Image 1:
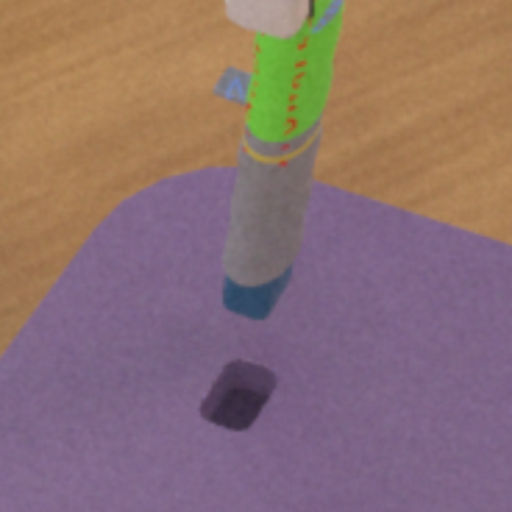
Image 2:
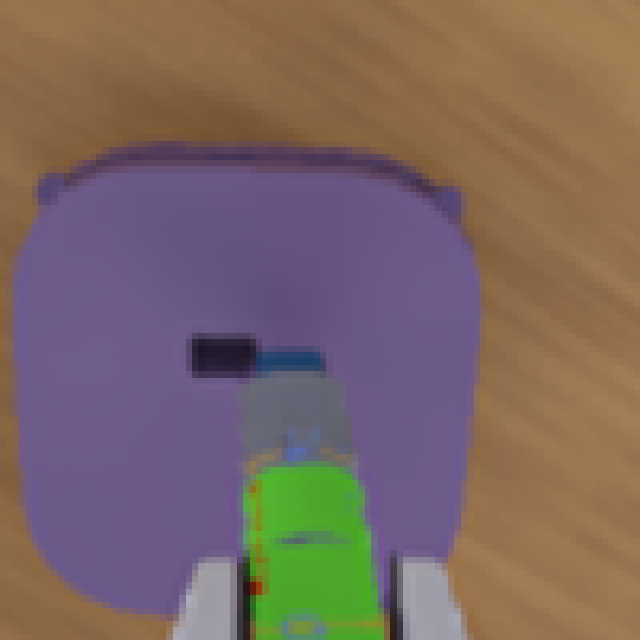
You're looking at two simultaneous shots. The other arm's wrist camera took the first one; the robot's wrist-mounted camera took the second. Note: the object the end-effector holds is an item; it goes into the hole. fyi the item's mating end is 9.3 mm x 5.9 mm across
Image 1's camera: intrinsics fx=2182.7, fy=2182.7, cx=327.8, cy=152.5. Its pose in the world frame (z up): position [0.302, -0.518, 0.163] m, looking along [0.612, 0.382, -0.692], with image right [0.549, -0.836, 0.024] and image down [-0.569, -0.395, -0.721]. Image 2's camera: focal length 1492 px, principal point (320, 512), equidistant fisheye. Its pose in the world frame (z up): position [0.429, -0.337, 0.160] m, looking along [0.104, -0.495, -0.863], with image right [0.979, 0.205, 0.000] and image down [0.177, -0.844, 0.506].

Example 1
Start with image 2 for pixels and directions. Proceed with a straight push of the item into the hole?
No. Swing the item's back end 4 deg left and 5 deg towards the camera, pivoting on its tip. Turn it 2 deg clockwise, as seen from its back end. Shift the item 9 mm left and 3 mm away from the camera. Then guide it straight in.
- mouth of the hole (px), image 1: (238, 393)
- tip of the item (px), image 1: (256, 290)
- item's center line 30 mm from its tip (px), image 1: (288, 96)
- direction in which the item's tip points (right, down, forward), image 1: [-0.14, 0.74, 0.66]
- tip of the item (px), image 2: (289, 367)
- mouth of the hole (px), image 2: (223, 357)
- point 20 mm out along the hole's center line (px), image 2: (214, 422)
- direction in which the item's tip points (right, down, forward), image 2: [-0.07, -0.58, 0.81]
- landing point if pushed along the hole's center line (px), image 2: (290, 345)
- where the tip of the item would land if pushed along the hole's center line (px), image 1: (256, 332)
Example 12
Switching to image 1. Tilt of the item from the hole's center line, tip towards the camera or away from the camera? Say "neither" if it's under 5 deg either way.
neither
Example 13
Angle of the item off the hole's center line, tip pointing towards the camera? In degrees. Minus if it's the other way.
2
